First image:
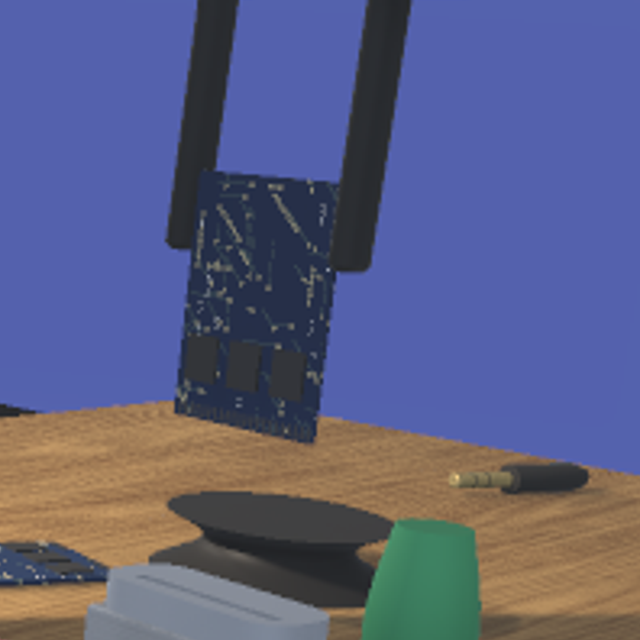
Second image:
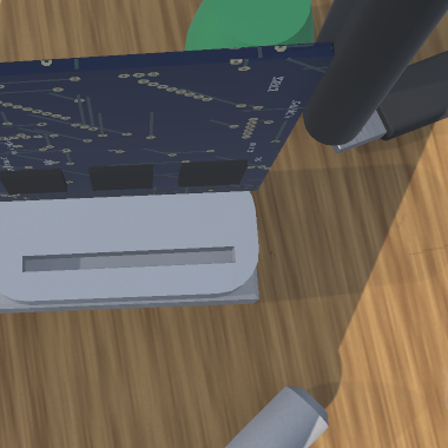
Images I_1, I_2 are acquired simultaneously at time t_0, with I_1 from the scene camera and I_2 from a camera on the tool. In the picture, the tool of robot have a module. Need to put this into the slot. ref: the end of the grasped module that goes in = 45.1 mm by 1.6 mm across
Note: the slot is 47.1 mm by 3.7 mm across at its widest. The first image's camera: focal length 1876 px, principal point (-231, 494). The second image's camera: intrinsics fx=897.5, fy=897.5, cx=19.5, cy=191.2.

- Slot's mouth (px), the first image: (206, 596)
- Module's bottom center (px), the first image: (241, 428)
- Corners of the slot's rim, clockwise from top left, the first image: (134, 575), (143, 574), (283, 619), (274, 621)
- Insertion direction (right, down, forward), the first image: [-0.06, 0.98, 0.21]
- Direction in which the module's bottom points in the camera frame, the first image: [-0.06, 0.98, 0.21]
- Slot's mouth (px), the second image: (127, 259)
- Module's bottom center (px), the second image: (126, 192)
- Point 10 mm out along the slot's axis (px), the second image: (126, 252)
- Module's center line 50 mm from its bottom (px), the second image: (120, 102)
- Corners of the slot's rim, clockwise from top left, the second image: (22, 256), (234, 246), (235, 262), (22, 272)
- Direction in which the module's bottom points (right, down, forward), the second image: [0.13, 0.22, 0.97]
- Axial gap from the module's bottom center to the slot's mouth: 44.2 mm
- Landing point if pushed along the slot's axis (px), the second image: (129, 235)
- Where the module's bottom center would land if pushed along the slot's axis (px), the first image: (222, 595)
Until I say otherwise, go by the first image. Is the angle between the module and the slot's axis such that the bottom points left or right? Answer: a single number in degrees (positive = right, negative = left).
0
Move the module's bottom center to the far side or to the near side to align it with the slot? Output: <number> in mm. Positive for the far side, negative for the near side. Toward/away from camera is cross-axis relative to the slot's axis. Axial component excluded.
-3.7
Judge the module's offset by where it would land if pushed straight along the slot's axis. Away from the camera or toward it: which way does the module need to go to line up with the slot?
toward
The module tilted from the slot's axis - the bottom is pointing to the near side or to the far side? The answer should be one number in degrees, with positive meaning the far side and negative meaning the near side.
0
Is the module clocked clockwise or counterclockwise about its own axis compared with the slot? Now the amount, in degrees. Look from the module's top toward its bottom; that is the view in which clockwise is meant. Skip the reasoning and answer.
Clockwise, 1°
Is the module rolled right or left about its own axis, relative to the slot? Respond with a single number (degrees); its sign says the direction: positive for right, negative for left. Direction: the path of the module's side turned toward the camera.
-1
